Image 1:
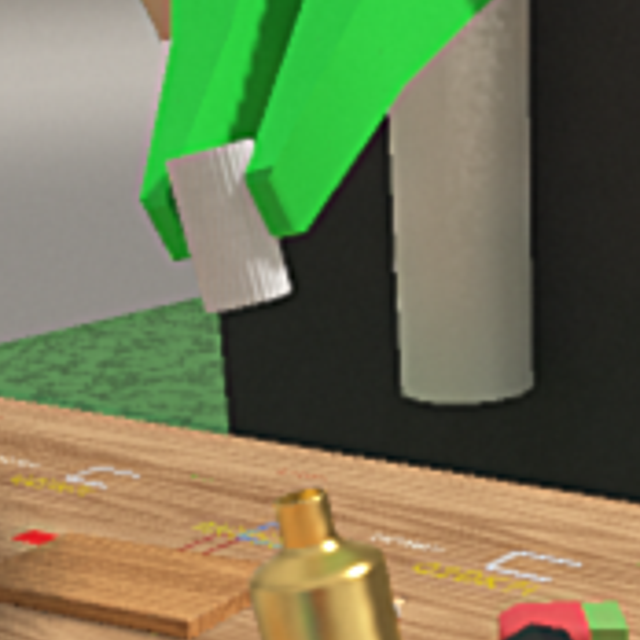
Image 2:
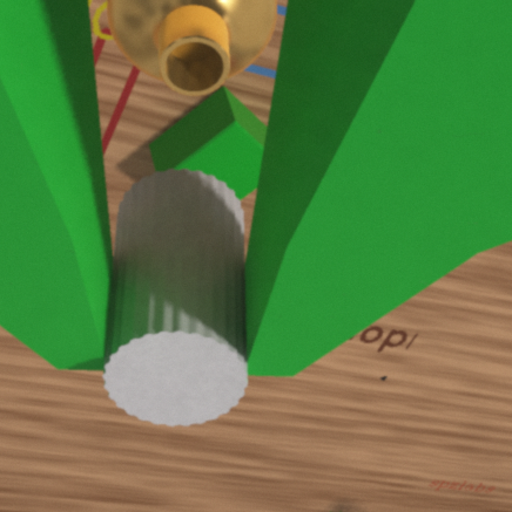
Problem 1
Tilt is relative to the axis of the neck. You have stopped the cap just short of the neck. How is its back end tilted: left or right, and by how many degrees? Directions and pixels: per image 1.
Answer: Left, 2°
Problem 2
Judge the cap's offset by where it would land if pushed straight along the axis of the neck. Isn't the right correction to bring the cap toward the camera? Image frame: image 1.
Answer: Yes
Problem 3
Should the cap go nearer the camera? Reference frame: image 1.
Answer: Yes
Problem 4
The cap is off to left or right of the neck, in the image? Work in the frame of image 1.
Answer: Left
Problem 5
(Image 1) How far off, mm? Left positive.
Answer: 1.5 mm
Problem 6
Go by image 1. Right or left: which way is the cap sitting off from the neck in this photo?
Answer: left
